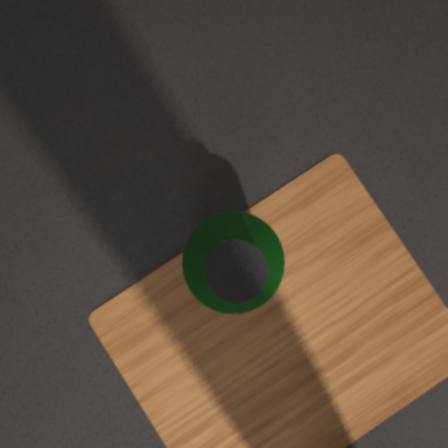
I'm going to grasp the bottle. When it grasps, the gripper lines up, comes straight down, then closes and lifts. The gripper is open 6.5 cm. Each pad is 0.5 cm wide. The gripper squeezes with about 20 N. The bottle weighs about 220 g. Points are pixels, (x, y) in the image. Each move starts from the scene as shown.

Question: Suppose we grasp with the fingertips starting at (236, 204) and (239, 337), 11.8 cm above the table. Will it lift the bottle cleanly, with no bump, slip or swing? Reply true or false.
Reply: true

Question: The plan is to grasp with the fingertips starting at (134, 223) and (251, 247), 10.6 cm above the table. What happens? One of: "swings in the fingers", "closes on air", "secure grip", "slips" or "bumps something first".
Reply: bumps something first

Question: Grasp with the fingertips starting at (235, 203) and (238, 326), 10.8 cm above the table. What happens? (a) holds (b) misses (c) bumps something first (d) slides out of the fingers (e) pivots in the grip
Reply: a

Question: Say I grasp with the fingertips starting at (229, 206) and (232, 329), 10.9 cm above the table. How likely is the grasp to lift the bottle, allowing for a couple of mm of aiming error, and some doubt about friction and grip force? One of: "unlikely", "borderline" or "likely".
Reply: likely

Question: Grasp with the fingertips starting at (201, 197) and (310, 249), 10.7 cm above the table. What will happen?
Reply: The fingers miss it, and close on air.

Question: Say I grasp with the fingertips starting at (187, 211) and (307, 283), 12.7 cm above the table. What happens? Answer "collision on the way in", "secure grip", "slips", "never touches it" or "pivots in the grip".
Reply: slips

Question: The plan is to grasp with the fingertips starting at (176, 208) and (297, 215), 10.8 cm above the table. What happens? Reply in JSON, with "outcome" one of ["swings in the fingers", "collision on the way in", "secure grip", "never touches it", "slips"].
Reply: {"outcome": "never touches it"}

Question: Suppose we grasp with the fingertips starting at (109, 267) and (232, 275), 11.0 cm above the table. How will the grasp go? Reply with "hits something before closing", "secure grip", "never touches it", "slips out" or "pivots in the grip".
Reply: hits something before closing

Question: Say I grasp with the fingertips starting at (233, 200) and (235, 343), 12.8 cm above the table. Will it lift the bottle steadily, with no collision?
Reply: Yes.
